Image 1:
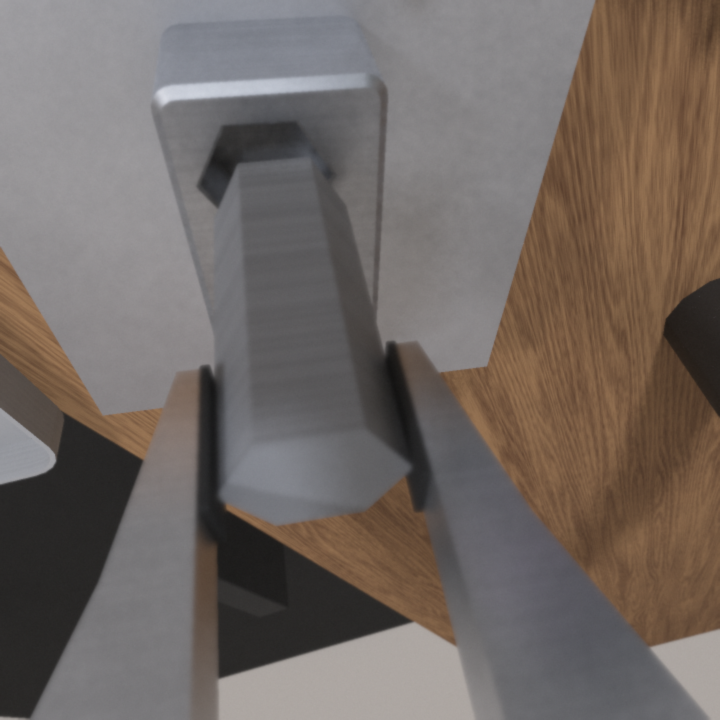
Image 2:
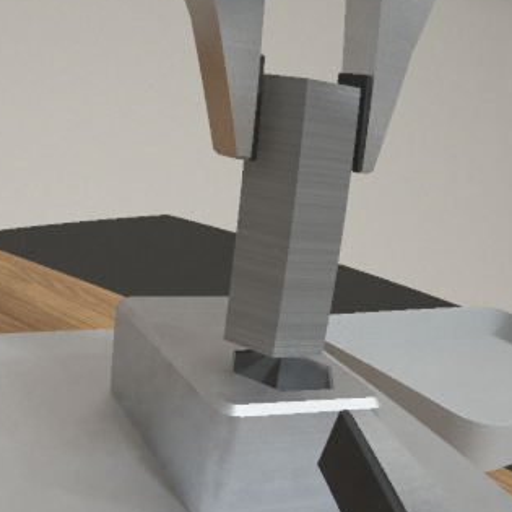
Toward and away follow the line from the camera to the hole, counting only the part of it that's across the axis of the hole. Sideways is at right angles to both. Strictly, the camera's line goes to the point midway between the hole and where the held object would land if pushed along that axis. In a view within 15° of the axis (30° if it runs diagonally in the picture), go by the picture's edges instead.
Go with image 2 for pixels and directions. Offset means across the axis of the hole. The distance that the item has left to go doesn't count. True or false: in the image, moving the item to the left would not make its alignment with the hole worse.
False
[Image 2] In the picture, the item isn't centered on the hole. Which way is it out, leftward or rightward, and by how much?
Leftward, 3.6 mm
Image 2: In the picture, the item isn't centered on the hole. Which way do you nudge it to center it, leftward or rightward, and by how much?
Rightward, 3.6 mm
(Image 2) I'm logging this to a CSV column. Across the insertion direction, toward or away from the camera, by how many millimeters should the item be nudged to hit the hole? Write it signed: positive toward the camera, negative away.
1.9
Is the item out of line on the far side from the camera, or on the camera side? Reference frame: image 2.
On the far side from the camera, 1.9 mm.
